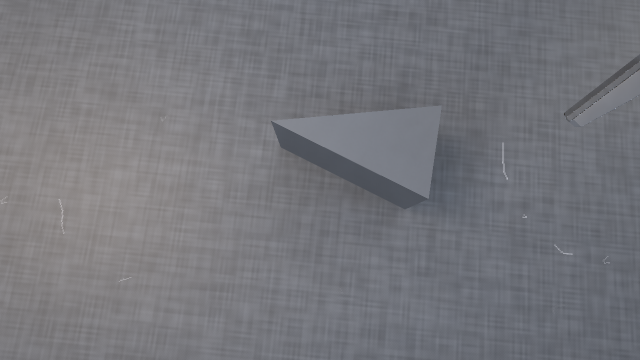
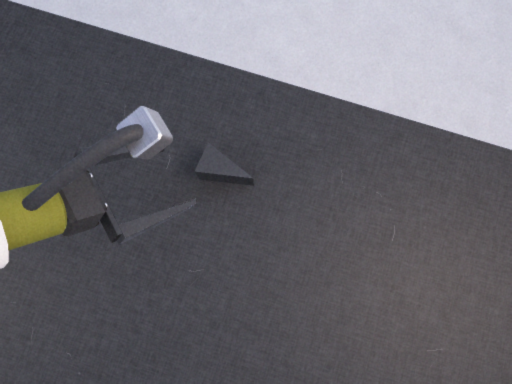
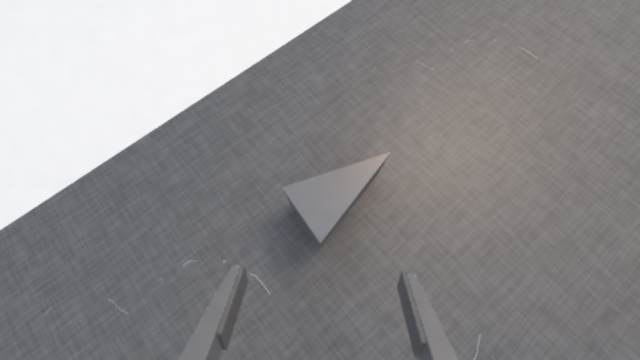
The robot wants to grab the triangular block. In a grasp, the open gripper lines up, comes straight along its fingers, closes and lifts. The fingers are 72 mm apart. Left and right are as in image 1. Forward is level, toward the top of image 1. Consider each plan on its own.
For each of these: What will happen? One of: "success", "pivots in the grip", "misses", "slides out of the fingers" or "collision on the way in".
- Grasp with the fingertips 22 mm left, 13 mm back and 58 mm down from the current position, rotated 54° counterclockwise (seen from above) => collision on the way in
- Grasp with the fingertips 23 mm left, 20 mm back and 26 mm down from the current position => slides out of the fingers
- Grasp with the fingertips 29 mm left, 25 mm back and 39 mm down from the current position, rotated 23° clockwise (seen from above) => success
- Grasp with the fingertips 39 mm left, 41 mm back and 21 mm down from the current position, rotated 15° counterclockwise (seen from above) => misses
